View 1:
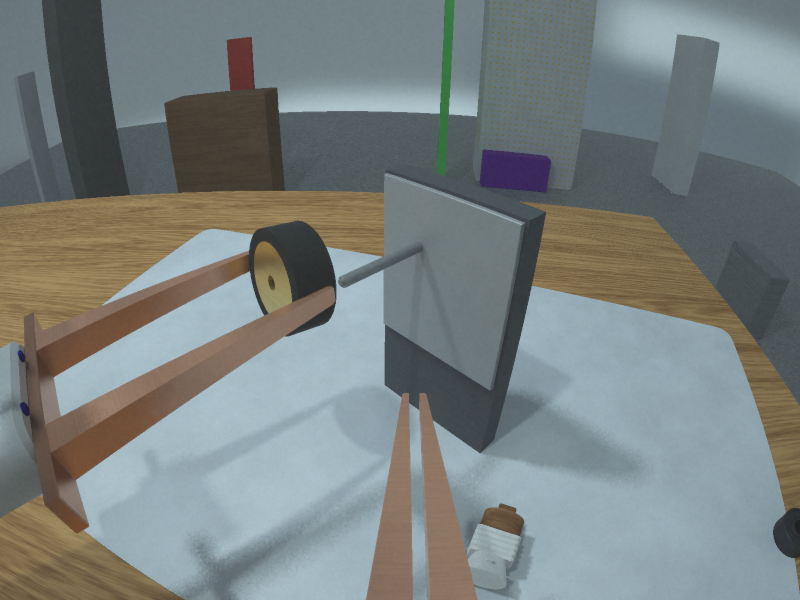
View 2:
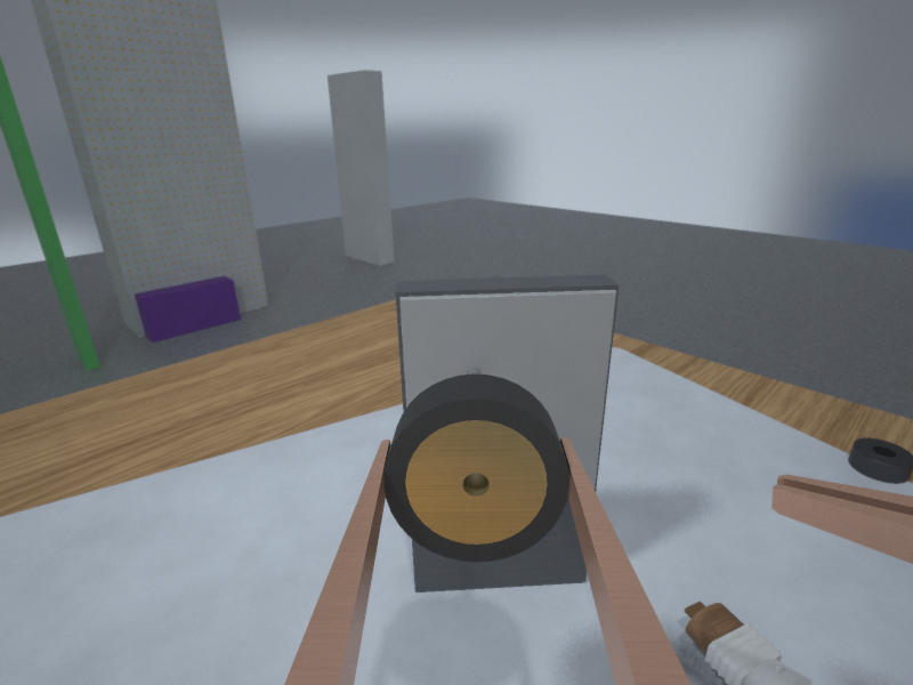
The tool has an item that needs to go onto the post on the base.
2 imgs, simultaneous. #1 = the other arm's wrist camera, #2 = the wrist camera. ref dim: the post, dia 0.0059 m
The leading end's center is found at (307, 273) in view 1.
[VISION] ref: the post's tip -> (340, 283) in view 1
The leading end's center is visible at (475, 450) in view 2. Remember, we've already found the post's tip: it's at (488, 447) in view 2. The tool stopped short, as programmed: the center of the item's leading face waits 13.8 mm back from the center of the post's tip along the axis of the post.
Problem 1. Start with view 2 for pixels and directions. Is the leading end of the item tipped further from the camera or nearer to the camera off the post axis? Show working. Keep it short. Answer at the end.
If it were straight, the item would be seen about 35° from end-on
It's seen about 29° from end-on
Its back end leans 35 - 29 = 6° nearer to the camera, so its leading end points further from the camera
=> further

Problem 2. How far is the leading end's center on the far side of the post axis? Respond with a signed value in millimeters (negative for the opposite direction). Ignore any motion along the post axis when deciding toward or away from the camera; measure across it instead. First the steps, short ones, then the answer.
View 2: leading end at (475, 450), post at (488, 447)
View 1: leading end at (307, 273), post at (340, 283)
Let g be the gap along the axis, d the offset away from view 2's camera, and s the offset to the right in view 2
s ≈ -4.0 mm
In view 2 it looks 0.1 mm out along the axis: 0.58 g + 0.82 d + 0.02 s = 0.1
In view 1 it looks 11.2 mm out along the axis: 0.86 g + 0.25 d - 0.44 s = 11.2
Solving: g = 13.7 mm, d = -9.5 mm
=> -9.5

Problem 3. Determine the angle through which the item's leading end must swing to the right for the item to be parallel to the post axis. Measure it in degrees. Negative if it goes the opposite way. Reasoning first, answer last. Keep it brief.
Leading end at (475, 450)
10 mm back along its center line: (475, 468)
If it were straight, that would be at (478, 471)
The difference has a component of 2.3 px to the left
At about 3.67 px/mm, that's 2.3 / 3.67 = 0.6 mm
Its back end leans asin(0.6 / 10) = 3° that way, so its leading end points to the right
=> -3
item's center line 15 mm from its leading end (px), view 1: (278, 281)
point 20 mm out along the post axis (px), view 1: (305, 300)
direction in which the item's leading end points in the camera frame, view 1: [0.75, -0.27, 0.60]
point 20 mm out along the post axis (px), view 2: (495, 487)
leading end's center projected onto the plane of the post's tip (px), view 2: (471, 424)
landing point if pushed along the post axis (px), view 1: (332, 262)
